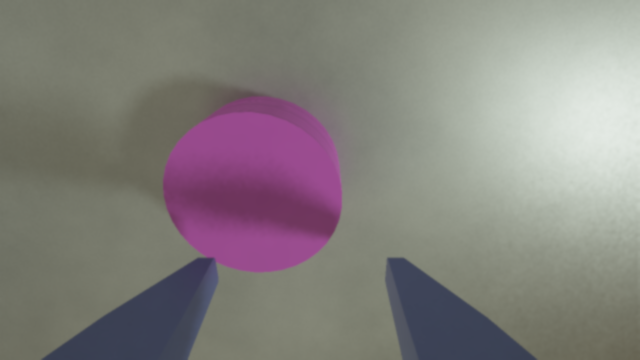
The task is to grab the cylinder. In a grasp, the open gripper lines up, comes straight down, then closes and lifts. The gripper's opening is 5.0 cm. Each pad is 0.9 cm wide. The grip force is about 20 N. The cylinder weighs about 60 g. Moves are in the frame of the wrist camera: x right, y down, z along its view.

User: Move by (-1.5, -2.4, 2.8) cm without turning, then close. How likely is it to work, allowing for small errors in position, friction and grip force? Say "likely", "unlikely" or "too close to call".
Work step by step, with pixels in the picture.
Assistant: Open fingertips: (200, 186) and (332, 185)
Their height above the table: 0.7 cm
Way in: a finger hits the cylinder at (340, 212).
Answer: unlikely

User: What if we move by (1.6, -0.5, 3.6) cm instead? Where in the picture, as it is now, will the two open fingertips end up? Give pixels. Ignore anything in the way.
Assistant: (283, 233) and (407, 233)

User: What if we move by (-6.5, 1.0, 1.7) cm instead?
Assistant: (45, 285) and (188, 286)

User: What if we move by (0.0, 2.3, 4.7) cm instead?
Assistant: (250, 291) and (364, 292)

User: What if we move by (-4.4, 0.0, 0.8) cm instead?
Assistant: (88, 261) and (243, 261)
